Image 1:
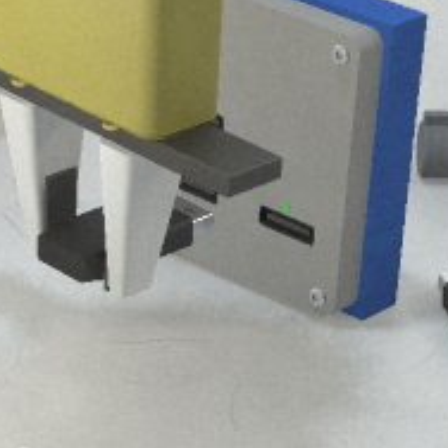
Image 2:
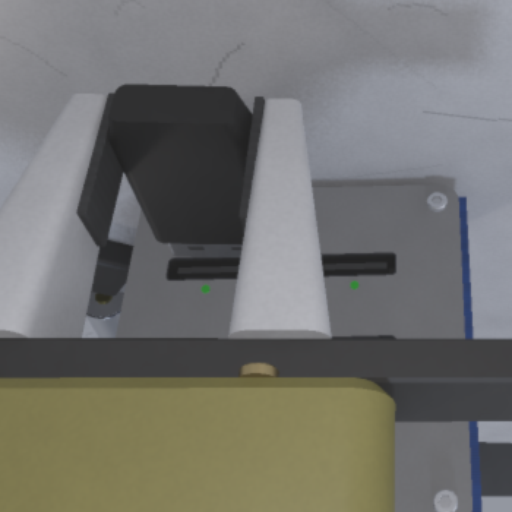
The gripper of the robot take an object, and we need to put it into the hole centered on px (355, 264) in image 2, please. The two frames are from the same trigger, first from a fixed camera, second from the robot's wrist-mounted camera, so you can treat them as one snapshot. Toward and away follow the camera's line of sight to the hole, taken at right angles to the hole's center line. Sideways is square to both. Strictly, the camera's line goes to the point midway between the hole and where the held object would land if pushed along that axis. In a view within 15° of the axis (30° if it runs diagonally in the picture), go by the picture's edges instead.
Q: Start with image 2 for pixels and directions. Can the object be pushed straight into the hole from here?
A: Not yet. Tilt the object's tail end 4.5 degrees left, pivoting on its tip. Move the object 25.3 mm right. Then guide it straight in.
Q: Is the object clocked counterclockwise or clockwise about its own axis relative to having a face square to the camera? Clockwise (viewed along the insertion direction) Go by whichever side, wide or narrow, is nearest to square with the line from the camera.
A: clockwise
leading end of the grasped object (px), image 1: [188, 209]
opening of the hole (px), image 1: [191, 184]
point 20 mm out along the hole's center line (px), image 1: [142, 204]
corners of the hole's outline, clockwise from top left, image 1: [167, 165], [218, 186], [216, 204], [166, 182]
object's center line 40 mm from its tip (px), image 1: [73, 253]
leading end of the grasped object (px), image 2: [222, 246]
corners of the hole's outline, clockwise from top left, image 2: [315, 255], [395, 253], [395, 273], [314, 275]
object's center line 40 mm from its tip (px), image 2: [180, 121]
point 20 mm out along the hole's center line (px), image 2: [346, 223]
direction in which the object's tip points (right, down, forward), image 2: [-0.07, 0.54, 0.84]
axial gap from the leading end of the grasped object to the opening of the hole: 28.1 mm
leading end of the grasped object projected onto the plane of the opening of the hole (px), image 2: [252, 302]
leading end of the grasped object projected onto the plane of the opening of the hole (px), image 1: [257, 181]
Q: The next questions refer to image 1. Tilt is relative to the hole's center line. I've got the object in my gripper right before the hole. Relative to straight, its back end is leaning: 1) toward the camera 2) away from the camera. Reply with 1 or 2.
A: 2
